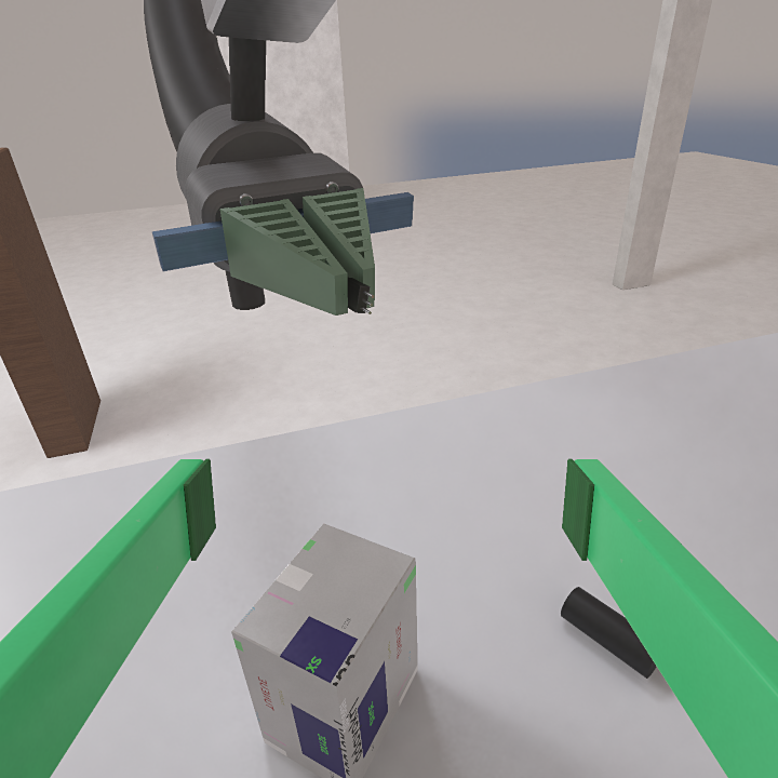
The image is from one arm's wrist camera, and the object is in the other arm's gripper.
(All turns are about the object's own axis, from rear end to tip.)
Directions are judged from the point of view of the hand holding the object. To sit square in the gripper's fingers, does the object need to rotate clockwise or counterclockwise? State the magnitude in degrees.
16.6° clockwise
